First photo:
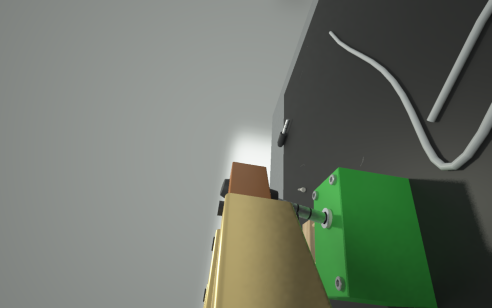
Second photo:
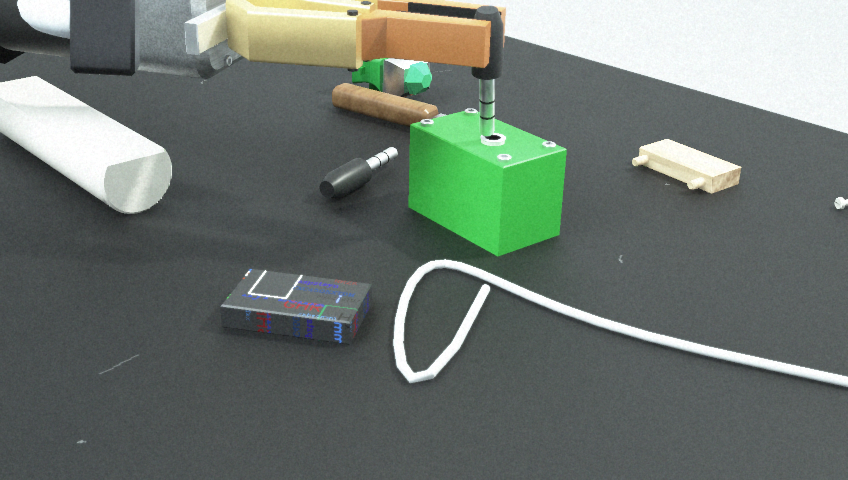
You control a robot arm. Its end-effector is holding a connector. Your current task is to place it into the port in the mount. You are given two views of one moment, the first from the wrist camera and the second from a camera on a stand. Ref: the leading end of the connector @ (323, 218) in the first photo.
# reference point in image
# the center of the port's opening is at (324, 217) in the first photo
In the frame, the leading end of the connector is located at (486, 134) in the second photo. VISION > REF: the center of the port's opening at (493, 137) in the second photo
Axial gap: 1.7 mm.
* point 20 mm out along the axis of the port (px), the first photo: (290, 212)
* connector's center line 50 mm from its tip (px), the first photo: (238, 191)
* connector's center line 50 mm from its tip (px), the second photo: (487, 28)
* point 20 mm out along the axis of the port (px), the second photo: (495, 94)
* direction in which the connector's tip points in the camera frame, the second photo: [0.03, 0.81, 0.58]
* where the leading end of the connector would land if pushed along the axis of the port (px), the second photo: (486, 137)
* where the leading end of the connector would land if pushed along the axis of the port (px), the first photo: (326, 218)

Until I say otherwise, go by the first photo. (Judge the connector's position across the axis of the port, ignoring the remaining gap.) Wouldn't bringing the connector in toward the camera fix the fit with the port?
No

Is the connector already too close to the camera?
Yes

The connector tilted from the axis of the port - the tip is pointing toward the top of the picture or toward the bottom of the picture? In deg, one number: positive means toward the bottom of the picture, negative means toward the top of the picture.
8.0

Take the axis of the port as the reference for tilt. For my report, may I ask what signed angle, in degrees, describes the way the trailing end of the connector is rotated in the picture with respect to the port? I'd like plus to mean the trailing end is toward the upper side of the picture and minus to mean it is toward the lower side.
+8.0°

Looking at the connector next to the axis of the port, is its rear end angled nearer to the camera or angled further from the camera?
nearer

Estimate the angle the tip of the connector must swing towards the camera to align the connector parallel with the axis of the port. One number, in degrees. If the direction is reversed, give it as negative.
6.2
